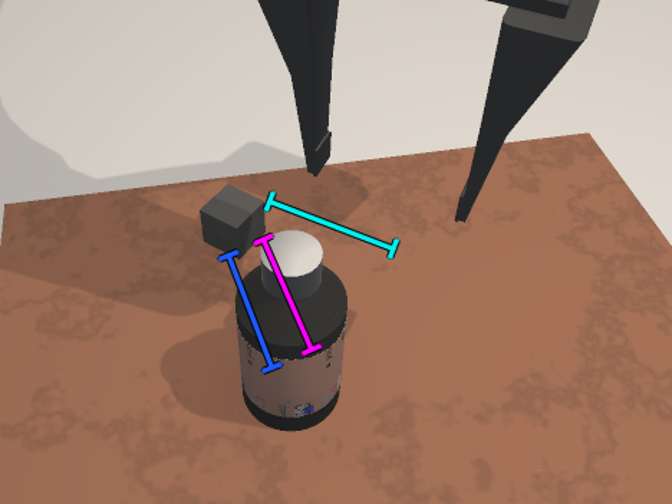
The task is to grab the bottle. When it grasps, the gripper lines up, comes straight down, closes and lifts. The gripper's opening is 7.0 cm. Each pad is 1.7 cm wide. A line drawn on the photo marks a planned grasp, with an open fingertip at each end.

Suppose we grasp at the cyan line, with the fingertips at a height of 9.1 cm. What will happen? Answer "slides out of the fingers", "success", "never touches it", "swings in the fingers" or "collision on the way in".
never touches it
